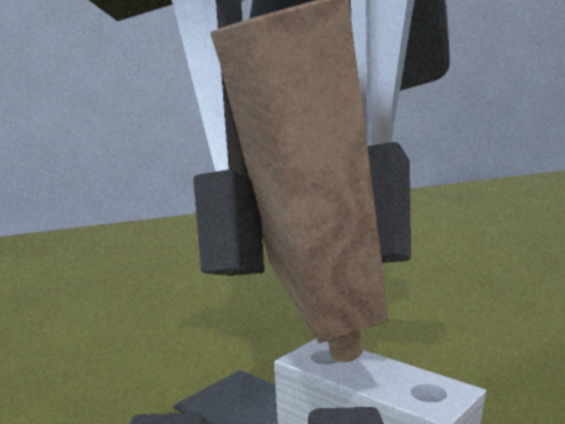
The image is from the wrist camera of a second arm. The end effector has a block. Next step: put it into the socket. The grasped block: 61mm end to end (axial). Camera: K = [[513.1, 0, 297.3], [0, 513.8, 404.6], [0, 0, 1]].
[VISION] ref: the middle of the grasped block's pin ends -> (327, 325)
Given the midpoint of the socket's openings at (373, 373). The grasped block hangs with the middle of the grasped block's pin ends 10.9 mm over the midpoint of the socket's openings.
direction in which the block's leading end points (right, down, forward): [0.21, 0.77, 0.59]
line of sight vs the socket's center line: 61°
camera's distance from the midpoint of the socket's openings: 12.7 cm
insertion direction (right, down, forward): [0.03, 0.84, 0.53]
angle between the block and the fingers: 28°
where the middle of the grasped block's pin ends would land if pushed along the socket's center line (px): (327, 365)
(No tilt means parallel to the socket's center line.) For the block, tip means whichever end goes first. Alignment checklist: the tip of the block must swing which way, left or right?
left
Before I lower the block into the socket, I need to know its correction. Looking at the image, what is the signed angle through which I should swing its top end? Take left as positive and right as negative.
-10°
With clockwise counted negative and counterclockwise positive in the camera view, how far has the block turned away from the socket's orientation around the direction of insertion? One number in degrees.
-36°
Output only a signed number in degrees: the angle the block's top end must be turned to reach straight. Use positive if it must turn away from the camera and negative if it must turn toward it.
6
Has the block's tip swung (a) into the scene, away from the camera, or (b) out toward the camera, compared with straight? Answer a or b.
a
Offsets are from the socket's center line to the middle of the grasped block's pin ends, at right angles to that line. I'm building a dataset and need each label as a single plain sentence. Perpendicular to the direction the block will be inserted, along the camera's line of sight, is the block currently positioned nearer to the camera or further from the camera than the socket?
It is positioned further from the camera.
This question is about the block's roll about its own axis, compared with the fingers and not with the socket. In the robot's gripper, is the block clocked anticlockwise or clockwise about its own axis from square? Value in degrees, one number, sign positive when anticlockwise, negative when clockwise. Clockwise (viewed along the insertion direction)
+31
